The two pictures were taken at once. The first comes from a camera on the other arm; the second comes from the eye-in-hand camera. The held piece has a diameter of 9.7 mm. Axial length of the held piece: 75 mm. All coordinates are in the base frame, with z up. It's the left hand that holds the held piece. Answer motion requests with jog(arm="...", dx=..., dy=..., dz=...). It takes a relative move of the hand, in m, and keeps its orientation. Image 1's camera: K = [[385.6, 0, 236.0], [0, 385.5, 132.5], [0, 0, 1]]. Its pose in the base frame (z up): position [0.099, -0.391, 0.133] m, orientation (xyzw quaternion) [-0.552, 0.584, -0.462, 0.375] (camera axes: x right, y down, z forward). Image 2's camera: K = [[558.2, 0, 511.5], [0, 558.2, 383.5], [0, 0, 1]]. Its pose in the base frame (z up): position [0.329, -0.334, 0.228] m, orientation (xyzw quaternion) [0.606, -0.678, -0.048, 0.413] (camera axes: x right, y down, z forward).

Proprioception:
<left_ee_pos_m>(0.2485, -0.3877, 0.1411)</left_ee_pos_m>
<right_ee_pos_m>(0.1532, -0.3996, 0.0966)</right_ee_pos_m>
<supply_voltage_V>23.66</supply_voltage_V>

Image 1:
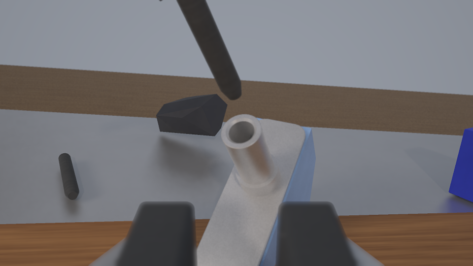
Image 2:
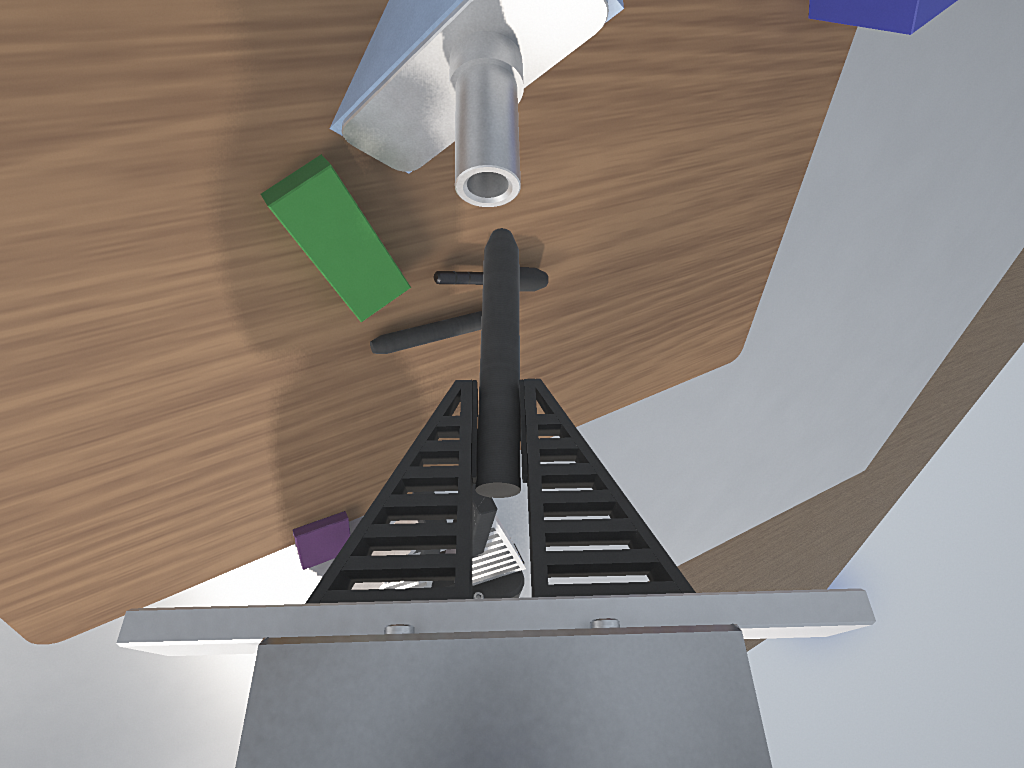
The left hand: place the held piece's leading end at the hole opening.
jog(arm="left", dx=0.0070, dy=-0.0048, dz=-0.0180)

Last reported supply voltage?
23.66 V
